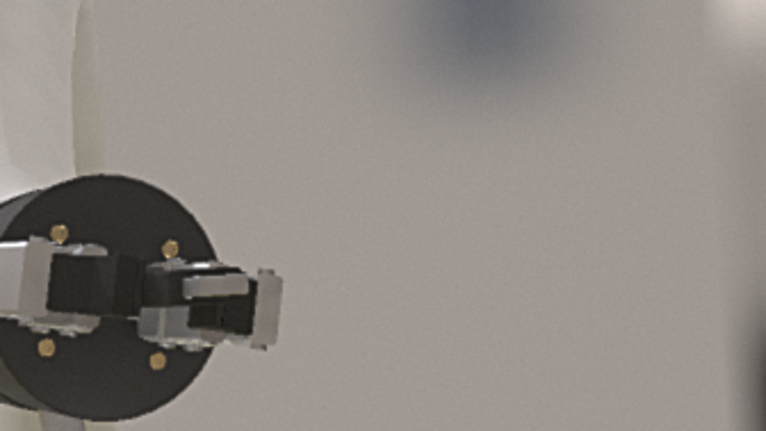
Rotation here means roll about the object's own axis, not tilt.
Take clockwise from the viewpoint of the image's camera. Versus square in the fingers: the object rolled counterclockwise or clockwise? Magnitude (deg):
10.5° counterclockwise
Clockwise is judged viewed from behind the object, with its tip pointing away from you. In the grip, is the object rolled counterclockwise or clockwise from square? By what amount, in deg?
10.5° clockwise
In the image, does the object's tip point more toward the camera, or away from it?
Toward
